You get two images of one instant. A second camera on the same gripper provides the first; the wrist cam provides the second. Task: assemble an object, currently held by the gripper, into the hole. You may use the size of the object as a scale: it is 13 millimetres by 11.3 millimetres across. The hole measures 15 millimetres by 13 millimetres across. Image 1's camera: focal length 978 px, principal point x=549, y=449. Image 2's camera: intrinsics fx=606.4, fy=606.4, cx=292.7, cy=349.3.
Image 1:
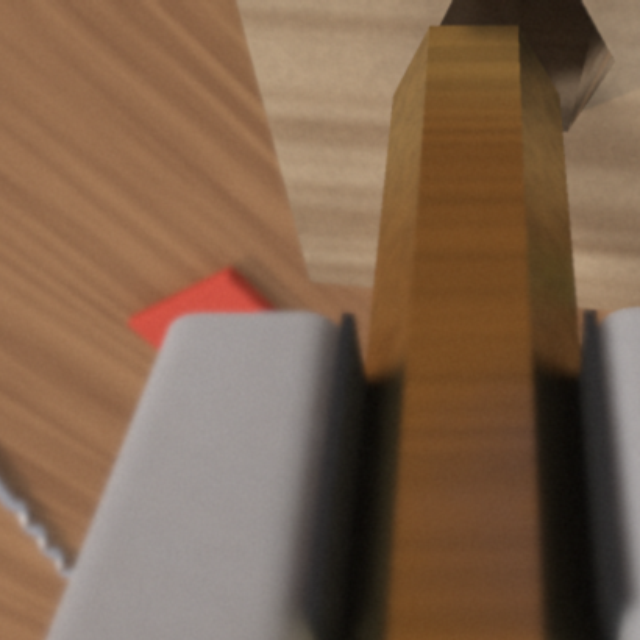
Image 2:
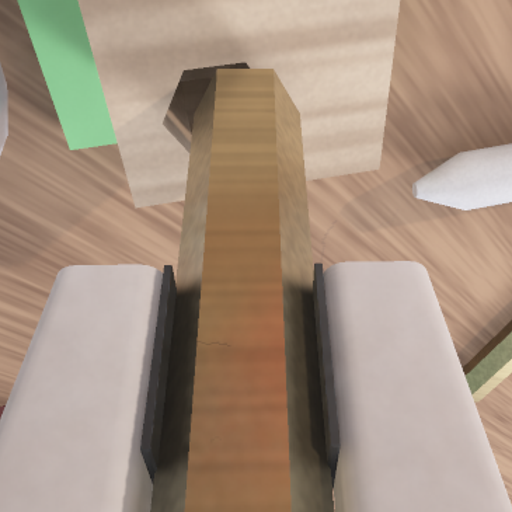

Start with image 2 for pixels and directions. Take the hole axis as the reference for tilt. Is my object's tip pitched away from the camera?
Yes.

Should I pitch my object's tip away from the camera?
No.

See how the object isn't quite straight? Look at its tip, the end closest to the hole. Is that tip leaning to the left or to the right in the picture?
Right

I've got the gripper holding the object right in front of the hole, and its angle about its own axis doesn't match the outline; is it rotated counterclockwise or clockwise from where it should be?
It's rotated 2° clockwise from where it should be.

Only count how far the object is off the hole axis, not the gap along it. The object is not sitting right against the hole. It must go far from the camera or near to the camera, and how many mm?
Far from the camera, by 1.1 mm.

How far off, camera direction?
1.1 mm too close to the camera.
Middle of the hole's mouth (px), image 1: x=520, y=55
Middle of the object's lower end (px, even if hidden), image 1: x=476, y=91
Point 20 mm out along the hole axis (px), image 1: x=468, y=211
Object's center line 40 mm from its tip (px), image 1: x=472, y=511
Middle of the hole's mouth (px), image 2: x=220, y=115
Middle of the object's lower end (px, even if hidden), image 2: x=247, y=111
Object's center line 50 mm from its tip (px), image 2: x=242, y=484
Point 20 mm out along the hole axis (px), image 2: x=250, y=216
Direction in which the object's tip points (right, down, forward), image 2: [-0.04, -0.79, 0.62]
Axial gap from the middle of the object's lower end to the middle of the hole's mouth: 2.7 mm
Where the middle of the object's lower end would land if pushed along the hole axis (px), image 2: x=243, y=99
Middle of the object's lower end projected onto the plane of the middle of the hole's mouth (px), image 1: x=483, y=73

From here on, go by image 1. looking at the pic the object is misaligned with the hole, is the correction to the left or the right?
to the right
